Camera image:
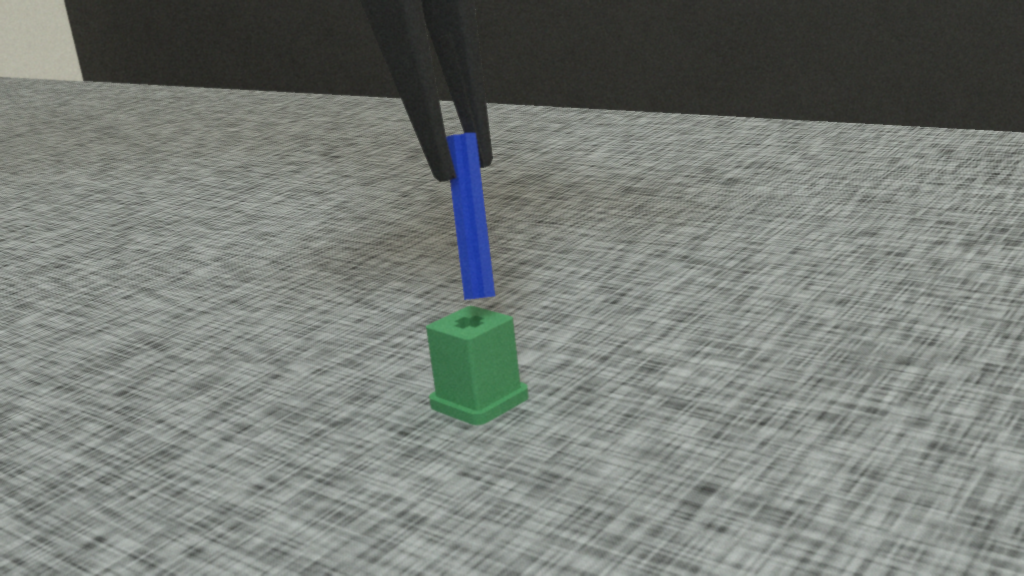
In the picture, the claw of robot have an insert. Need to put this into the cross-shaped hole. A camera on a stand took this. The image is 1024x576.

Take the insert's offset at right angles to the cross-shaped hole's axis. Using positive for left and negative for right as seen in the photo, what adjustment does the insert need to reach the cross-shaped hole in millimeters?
+3.9 mm
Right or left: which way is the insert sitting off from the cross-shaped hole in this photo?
right
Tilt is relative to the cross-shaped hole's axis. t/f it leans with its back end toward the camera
false
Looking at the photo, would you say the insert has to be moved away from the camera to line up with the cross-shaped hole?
No
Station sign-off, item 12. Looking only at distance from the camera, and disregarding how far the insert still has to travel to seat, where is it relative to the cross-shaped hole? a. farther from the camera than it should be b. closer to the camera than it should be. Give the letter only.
a
